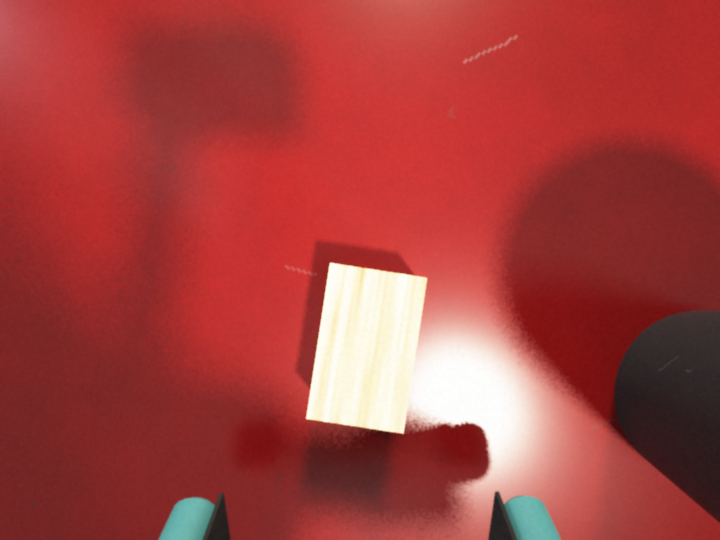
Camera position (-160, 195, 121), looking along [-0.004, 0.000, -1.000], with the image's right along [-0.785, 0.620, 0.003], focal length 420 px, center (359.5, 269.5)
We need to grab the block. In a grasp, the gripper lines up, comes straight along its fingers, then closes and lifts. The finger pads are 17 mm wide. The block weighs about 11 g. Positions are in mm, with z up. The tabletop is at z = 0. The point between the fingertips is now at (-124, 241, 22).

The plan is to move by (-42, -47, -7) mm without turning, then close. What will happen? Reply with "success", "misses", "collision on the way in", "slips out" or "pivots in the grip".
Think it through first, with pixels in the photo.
Open fingertips: (251, 253) and (496, 252)
Their height above the table: 15 mm
Way in: clear.
The fingers overlap it by 8 mm from their tips.
Width at the pads: 24 mm
Once gripped, the pads press on it about 5° from head-on.
Weight: about 11 g
Center of mass: (366, 341)
The pads can hold that.
Answer: success
